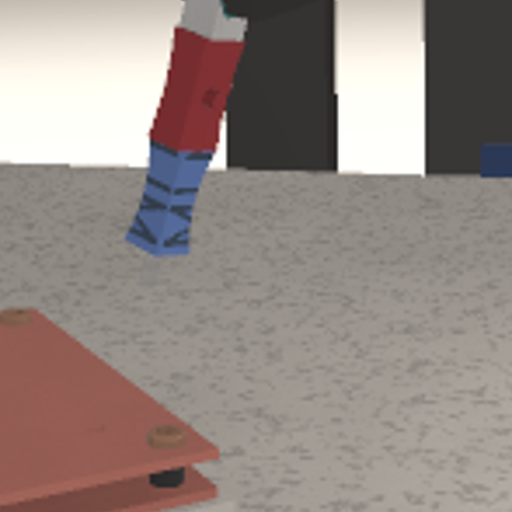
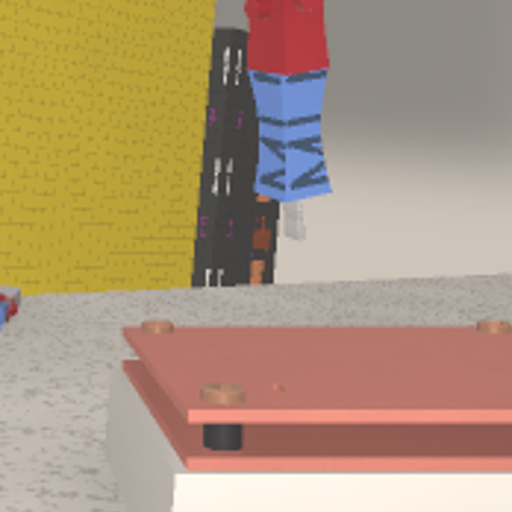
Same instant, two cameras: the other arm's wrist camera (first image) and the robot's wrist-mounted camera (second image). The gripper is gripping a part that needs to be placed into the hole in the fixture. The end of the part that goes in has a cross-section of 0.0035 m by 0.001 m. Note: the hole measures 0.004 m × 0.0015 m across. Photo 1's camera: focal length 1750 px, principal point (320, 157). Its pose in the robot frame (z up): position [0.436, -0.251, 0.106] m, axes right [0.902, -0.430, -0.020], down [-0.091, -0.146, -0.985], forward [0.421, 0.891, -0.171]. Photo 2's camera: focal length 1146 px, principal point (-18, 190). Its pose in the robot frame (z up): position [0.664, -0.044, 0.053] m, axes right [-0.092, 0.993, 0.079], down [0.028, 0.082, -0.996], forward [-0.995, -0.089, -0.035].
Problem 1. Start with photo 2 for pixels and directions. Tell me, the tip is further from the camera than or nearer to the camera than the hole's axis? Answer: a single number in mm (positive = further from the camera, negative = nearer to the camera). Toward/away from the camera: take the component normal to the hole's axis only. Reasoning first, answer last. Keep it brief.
Photo 2: tip at (294, 237), hole at (277, 387)
Photo 1: tip at (146, 285), hole at (93, 430)
Let g be the gap along the axis, d the offset away from photo 2's camera, and s the offset to the right in photo 2
s ≈ 1.9 mm
In photo 2 it looks 18.7 mm out along the axis: 0.98 g + 0.2 d = 18.7
In photo 1 it looks 7.8 mm across the axis (right is positive): -0.99 d - 0.15 s = 7.8
Solving: g = 20.7 mm, d = -8.2 mm
Answer: -8.2
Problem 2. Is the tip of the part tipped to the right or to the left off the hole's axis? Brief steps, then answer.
Tip at (294, 237)
20 mm back along its center line: (287, 81)
If it were straight, that would be at (295, 78)
The difference has a component of 7.9 px to the left
At about 8.42 px/mm, that's 7.9 / 8.42 = 0.9 mm
Its tail end leans asin(0.9 / 20) = 3° that way, so its tip points to the right
Answer: Right
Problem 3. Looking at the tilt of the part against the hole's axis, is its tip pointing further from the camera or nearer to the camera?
Further
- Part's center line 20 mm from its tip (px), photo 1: (179, 154)
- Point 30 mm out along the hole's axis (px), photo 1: (91, 231)
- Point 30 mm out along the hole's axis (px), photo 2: (279, 164)
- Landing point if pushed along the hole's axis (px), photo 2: (292, 401)
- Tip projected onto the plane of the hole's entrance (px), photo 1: (147, 420)
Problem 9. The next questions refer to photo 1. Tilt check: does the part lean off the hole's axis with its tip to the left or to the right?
Left
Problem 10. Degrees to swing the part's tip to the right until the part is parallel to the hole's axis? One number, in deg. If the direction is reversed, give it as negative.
14
